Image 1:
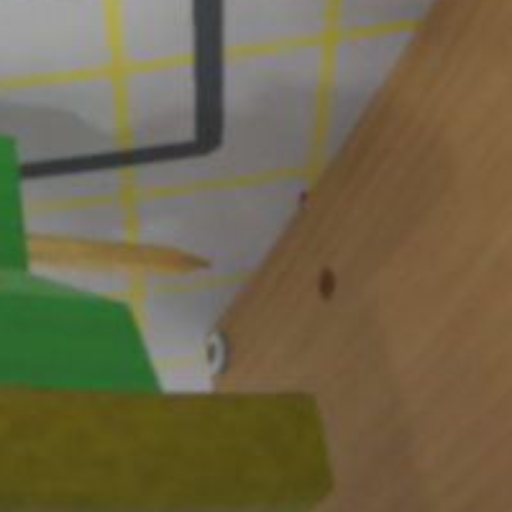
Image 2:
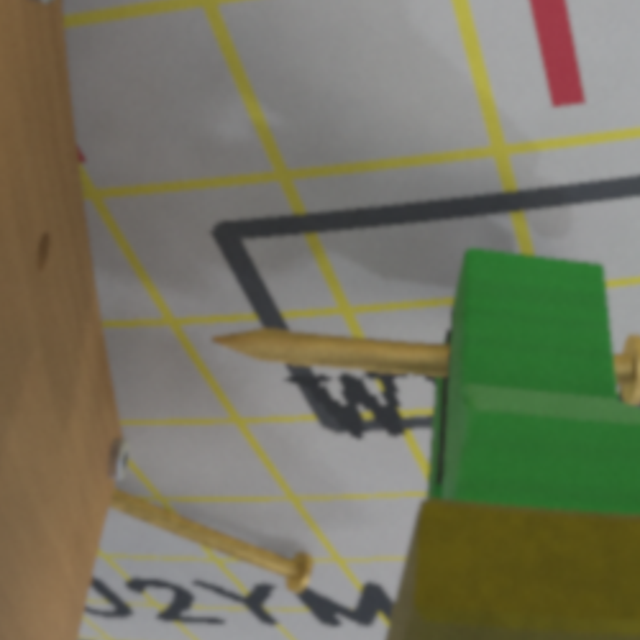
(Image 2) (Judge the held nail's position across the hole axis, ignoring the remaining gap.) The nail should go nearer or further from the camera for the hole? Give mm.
Nearer, 4 mm.
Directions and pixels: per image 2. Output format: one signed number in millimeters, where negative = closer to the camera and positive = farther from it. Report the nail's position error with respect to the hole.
4
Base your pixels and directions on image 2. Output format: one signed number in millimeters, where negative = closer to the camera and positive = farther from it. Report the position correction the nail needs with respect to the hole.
-4
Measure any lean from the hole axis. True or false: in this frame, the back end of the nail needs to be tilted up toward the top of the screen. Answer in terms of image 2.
False
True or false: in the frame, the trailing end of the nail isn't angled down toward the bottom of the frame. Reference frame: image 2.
True
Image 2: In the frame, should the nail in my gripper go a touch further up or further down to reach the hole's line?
up
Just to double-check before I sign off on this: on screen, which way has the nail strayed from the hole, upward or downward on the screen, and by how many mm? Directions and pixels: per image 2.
Downward, 5 mm
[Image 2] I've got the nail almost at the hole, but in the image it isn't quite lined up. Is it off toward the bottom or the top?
bottom
